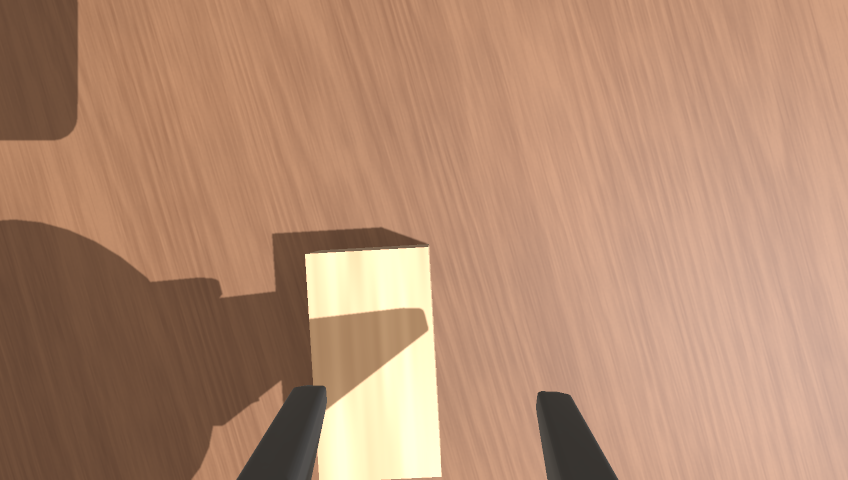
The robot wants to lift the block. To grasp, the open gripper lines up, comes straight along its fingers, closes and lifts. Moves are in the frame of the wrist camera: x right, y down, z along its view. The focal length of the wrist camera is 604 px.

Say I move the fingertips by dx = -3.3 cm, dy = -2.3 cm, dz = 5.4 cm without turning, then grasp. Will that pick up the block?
No

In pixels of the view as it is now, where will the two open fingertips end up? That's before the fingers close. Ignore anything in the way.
[238, 260] and [379, 263]

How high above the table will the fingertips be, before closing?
0.6 cm

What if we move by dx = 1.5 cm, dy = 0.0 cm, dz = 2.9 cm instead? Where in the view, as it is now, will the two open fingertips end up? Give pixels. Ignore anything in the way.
[410, 363] and [578, 367]

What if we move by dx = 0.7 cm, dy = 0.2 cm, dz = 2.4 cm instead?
[375, 376] and [549, 380]
